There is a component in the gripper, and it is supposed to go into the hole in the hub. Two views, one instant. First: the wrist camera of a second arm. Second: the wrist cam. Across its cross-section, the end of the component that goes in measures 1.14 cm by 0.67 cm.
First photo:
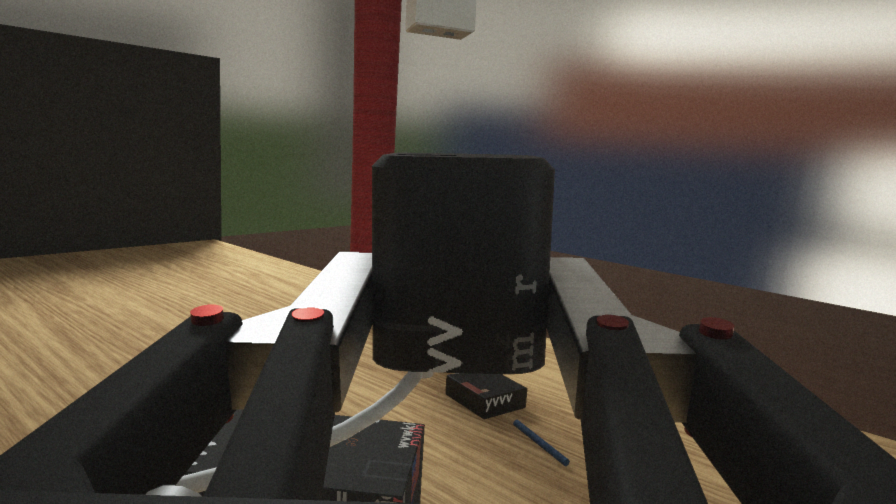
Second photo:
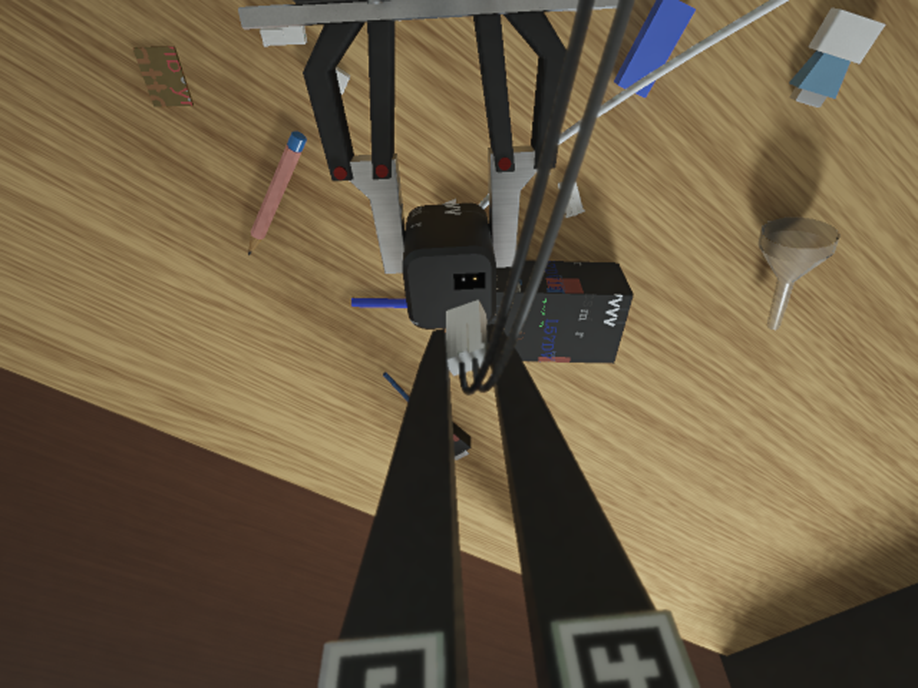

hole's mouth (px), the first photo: (426, 155)
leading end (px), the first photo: (439, 32)
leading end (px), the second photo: (466, 312)
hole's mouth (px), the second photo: (469, 281)
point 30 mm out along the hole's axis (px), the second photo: (474, 330)
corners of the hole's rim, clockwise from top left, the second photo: (453, 274), (485, 272), (485, 288), (454, 290)
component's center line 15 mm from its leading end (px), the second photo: (467, 343)
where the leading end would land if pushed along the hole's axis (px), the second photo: (463, 276)
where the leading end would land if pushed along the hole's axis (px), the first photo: (437, 155)

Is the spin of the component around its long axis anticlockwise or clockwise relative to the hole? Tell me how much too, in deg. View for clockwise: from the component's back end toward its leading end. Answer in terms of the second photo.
21° anticlockwise

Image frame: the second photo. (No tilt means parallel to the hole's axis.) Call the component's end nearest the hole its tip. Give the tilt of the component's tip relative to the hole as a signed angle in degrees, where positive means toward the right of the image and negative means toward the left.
+2°

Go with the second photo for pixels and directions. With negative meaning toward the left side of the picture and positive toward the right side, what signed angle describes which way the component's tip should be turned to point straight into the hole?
-2°

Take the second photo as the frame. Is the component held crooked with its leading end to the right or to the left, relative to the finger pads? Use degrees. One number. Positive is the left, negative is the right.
-3

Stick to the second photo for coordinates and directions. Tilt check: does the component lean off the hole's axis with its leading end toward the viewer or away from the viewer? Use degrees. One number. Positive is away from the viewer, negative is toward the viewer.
-5

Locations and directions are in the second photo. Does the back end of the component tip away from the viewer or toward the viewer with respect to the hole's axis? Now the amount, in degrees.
5° away

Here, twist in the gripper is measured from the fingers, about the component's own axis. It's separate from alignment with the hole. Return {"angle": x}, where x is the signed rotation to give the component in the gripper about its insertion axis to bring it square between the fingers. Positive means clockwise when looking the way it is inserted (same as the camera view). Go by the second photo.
{"angle": 19}

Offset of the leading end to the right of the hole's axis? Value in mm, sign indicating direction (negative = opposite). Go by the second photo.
-2.1

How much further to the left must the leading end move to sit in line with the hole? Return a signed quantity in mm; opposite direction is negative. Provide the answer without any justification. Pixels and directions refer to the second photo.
-2.1

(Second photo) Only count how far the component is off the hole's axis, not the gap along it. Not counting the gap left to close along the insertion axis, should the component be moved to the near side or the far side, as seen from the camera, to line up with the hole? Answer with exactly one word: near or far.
far

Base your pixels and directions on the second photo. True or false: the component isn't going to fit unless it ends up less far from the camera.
False

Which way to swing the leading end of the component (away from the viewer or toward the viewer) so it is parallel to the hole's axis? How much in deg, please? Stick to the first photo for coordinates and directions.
5° away

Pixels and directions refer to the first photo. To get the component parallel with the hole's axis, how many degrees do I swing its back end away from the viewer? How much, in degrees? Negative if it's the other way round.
-5
